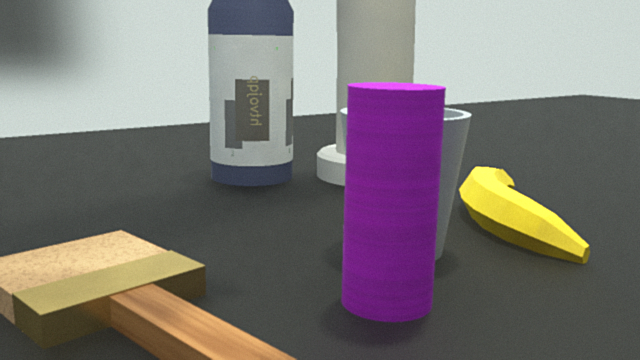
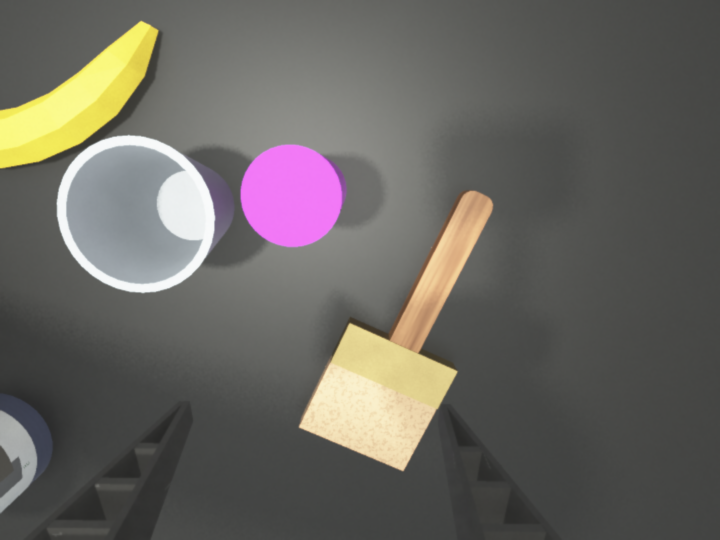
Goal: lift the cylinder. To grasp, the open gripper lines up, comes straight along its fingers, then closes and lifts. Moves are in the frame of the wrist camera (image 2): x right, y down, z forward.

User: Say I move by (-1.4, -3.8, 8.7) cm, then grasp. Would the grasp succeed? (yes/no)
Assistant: no

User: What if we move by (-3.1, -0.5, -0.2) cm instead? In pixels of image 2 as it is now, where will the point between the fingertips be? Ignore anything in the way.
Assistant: (199, 396)

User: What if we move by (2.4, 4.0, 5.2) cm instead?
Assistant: (392, 478)
